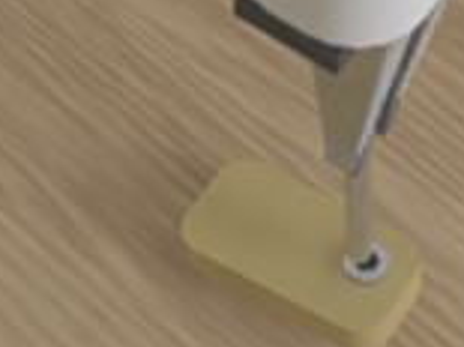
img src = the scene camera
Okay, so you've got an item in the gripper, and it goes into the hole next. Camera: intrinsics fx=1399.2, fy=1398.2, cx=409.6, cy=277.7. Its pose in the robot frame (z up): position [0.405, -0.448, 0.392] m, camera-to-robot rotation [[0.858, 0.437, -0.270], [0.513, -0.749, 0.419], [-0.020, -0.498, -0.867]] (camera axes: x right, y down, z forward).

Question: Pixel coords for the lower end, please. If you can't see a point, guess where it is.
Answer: (358, 254)
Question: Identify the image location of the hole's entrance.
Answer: (367, 261)
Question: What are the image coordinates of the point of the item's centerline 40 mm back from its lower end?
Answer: (358, 175)
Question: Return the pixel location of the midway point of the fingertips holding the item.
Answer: (359, 140)
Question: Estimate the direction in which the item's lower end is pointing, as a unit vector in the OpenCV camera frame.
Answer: [-0.03, 0.53, 0.84]
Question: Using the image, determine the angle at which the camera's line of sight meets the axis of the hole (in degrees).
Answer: 31 deg
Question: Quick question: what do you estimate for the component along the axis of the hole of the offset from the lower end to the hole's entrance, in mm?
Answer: 9.1 mm
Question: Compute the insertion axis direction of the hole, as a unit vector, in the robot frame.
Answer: [0.00, 0.00, -1.00]
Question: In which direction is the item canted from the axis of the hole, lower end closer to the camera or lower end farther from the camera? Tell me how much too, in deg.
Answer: closer, 2 deg
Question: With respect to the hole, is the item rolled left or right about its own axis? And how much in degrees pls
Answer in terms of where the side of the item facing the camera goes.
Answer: Hard to tell from this view: somewhere between 12 deg left and 21 deg right. I'd look again from closer, or from another side.
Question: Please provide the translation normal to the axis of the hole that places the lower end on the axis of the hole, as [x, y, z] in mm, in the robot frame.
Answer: [0.4, 3.7, 0.0]
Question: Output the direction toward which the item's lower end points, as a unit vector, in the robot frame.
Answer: [-0.02, -0.07, -1.00]
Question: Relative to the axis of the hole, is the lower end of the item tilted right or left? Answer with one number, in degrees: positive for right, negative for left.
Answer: -3
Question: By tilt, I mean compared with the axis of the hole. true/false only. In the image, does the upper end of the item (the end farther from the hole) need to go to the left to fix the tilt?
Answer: true
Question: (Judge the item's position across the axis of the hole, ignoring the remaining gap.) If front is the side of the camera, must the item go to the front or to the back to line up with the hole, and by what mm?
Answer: To the back, 2.7 mm.
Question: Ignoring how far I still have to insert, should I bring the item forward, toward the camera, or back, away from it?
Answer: I should bring it back.
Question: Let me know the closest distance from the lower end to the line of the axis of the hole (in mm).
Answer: 3.7 mm
